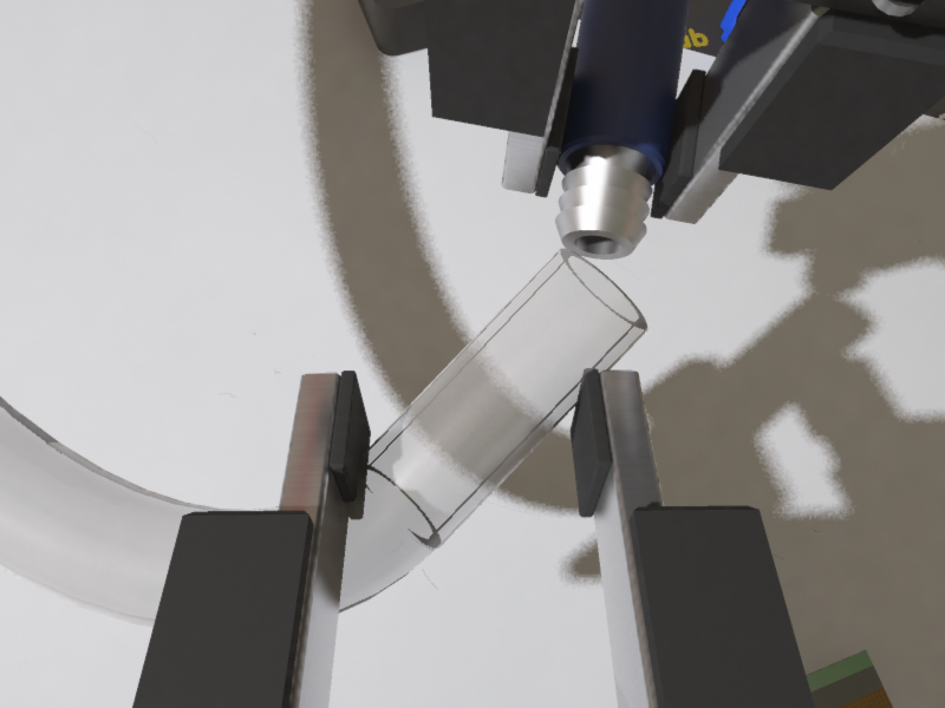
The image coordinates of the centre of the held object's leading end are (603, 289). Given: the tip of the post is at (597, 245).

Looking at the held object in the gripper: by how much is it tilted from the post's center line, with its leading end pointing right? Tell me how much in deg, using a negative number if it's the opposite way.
34
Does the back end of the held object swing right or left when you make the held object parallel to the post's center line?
Right
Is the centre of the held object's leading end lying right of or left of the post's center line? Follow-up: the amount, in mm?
Right, 2.1 mm
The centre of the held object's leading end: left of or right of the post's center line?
Right
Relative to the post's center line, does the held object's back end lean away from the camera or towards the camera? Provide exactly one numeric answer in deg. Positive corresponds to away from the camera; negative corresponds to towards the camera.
6
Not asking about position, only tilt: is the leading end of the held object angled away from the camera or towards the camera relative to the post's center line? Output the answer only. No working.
Towards
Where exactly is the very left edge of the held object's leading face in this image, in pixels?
(559, 250)
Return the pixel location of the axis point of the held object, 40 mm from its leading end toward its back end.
(436, 463)
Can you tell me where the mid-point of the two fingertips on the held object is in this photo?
(470, 401)
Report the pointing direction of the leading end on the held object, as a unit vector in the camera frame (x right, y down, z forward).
[0.69, -0.72, 0.00]
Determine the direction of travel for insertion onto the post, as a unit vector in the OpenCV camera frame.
[0.19, -0.96, 0.21]
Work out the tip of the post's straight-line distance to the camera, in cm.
11.6 cm
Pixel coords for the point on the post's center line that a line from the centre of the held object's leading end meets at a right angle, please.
(590, 287)
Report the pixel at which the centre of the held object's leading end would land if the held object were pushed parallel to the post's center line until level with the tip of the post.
(609, 247)
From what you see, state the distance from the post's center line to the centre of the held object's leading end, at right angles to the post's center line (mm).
2.1 mm
